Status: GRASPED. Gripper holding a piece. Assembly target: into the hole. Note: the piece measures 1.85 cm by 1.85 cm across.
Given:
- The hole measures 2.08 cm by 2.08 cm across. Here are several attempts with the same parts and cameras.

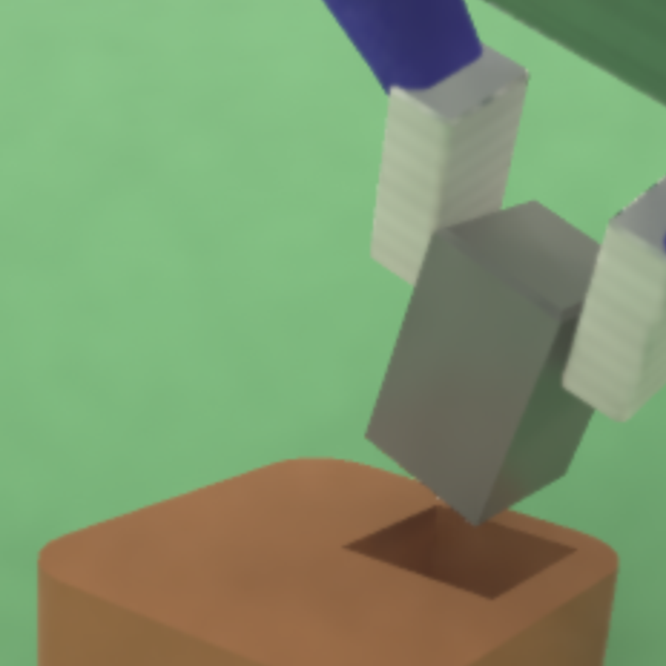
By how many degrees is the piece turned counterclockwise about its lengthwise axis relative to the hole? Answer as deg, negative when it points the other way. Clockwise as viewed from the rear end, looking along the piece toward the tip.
-4
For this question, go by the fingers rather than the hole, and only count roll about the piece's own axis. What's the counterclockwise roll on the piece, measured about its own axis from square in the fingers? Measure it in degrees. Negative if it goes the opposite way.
-4
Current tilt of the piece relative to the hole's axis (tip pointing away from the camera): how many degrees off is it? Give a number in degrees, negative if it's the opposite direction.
18
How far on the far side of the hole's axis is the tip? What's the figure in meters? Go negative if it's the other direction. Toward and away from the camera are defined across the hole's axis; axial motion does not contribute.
0.0090
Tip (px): (464, 461)
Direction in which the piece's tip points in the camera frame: [-0.30, 0.75, 0.59]

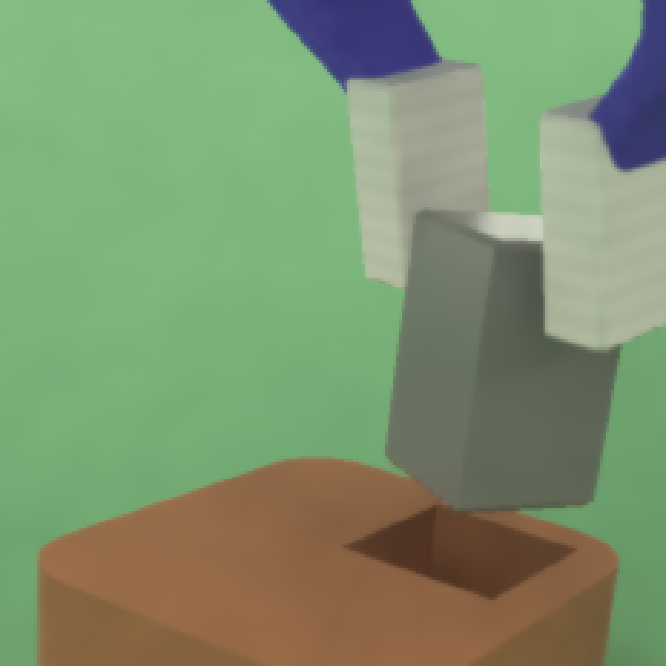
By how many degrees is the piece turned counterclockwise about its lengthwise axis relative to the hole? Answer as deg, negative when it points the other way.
-29
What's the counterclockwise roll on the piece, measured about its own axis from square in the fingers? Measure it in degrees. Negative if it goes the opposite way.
-14
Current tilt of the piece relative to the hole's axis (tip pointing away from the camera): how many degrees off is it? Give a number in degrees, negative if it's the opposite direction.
-1
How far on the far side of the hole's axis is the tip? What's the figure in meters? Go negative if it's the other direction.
0.0019
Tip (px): (486, 484)
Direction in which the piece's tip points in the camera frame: [-0.14, 0.94, 0.32]

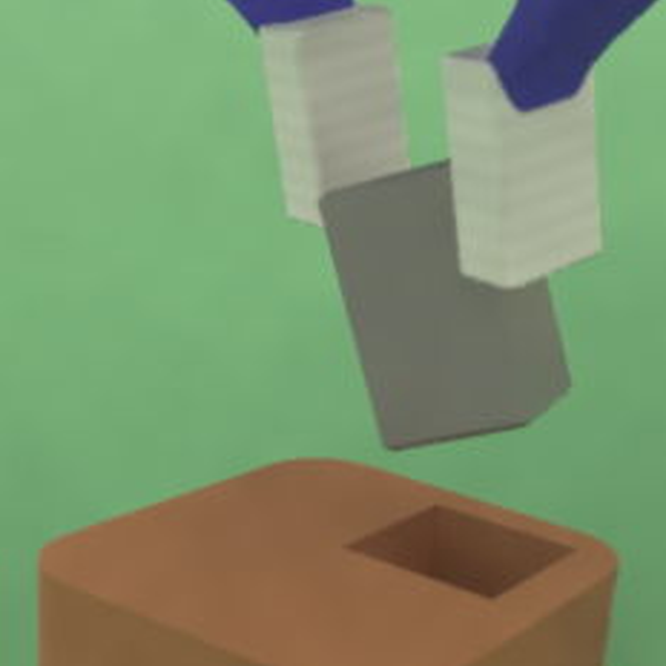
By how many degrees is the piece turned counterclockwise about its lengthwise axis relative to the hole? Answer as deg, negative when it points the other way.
12
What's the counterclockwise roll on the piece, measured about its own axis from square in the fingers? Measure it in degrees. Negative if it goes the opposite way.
31
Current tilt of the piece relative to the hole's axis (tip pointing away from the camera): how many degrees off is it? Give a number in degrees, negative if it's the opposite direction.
-7
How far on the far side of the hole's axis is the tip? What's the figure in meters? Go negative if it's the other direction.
0.0064
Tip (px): (482, 423)
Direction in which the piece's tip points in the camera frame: [0.24, 0.95, 0.20]

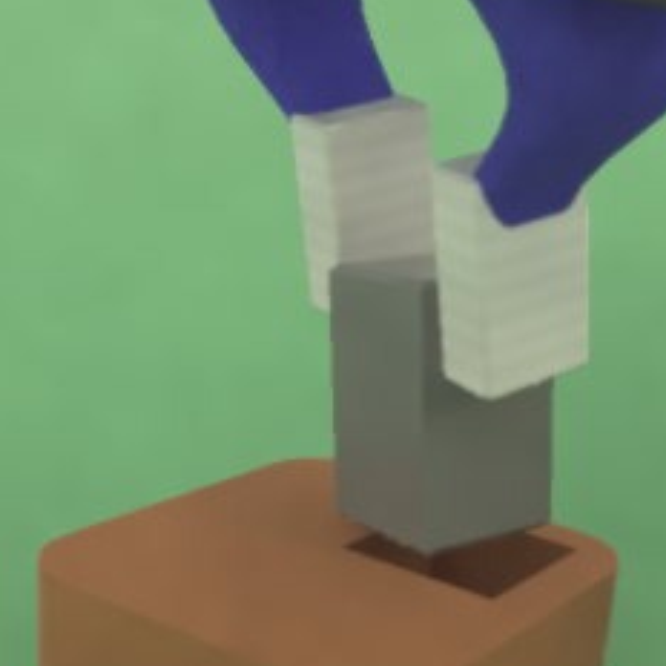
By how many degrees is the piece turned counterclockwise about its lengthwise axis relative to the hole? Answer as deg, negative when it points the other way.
-21
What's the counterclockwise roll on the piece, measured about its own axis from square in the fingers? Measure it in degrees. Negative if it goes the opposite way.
0
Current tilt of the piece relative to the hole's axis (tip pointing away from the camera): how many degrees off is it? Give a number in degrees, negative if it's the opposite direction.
-3
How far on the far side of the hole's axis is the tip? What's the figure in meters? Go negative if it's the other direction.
0.0014
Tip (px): (442, 522)
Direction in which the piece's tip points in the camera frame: [0.00, 0.96, 0.29]

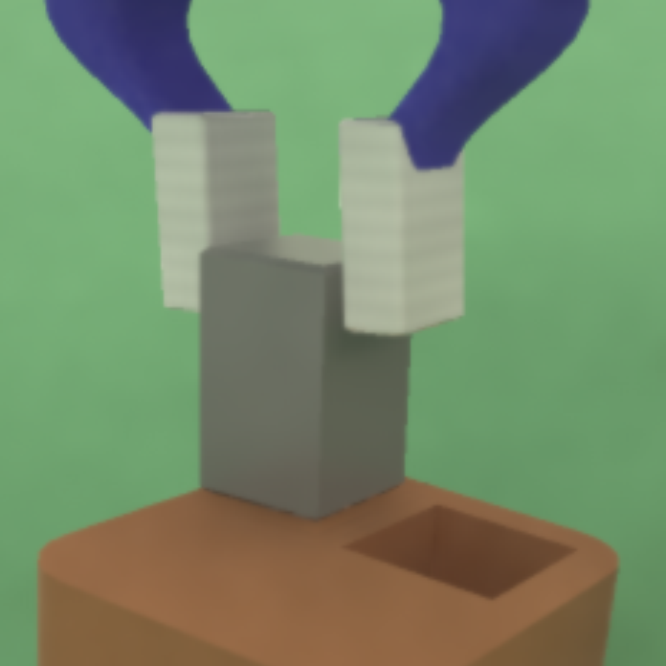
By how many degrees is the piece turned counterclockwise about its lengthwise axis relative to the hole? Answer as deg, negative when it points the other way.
0
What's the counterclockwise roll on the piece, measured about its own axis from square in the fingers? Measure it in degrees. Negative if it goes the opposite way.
-1
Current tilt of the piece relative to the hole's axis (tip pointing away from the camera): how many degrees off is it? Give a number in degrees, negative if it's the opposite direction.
-2
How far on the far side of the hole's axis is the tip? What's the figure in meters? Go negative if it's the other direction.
0.0133
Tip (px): (303, 490)
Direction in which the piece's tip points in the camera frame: [-0.06, 0.95, 0.31]

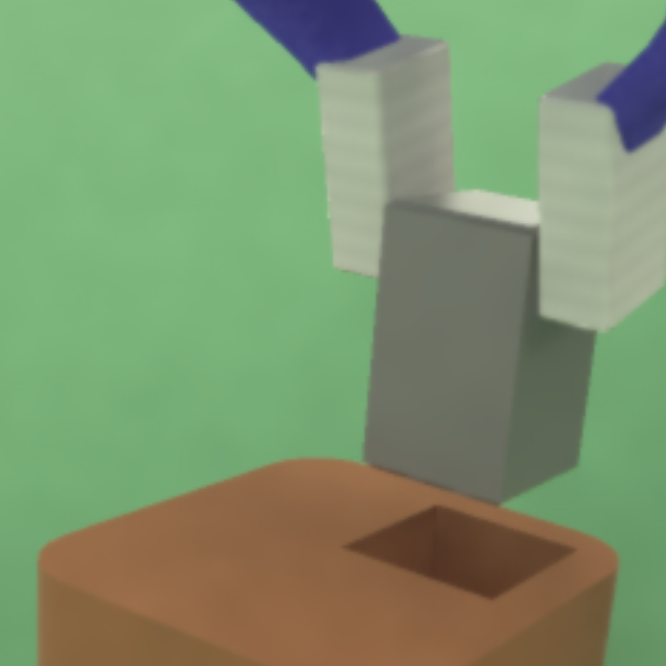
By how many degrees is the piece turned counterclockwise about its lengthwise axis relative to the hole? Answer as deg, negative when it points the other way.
0
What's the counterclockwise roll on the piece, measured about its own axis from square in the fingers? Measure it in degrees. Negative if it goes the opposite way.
0
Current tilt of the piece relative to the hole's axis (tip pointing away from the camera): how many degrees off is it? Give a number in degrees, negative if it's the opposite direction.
0
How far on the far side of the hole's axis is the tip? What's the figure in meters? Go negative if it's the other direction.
0.0000
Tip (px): (471, 470)
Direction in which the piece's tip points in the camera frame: [-0.11, 0.94, 0.33]
